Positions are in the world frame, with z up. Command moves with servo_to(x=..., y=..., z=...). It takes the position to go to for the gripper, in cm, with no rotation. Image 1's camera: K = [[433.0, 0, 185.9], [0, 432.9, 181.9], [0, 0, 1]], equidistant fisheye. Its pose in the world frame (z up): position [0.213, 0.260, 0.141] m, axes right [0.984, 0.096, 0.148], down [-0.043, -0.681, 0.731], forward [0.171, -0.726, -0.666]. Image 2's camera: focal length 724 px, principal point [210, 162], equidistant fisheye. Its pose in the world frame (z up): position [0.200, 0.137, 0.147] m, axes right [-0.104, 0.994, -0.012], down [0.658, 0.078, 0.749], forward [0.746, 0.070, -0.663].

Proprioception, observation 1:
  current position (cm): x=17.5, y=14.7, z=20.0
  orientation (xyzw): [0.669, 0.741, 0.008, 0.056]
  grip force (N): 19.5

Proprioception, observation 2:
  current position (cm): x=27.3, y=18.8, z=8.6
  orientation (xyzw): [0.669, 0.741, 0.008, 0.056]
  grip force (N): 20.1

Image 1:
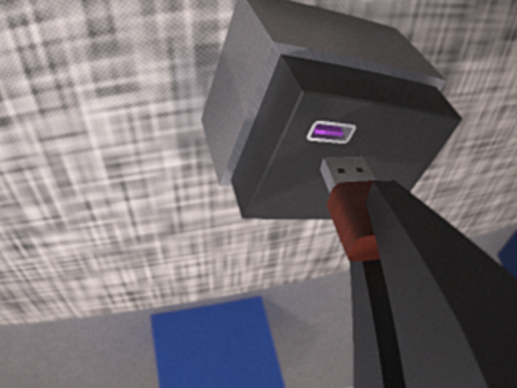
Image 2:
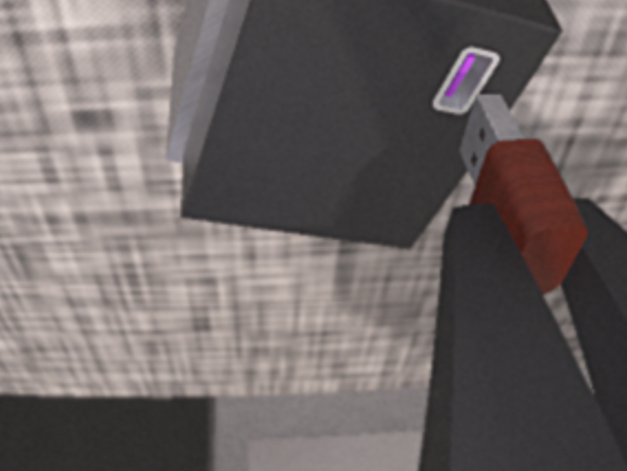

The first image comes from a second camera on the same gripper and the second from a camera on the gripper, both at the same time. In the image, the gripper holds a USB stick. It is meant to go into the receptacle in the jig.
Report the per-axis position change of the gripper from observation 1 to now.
x=9.8, y=4.1, z=-11.4
